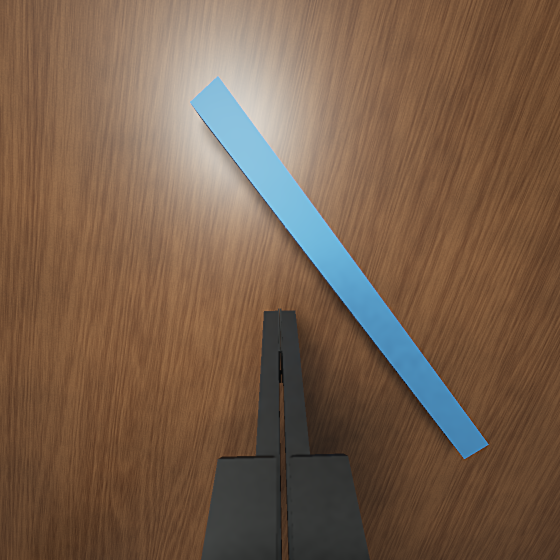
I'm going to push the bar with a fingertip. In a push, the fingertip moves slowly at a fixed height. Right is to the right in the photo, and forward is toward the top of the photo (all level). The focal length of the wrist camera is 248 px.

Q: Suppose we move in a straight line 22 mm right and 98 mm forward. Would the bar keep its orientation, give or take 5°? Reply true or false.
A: false

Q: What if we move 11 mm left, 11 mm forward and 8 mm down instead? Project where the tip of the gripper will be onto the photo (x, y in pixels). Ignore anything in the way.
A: [261, 301]

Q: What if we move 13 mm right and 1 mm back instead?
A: [302, 326]

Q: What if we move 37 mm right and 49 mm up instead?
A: [382, 375]

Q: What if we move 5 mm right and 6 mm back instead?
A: [288, 335]
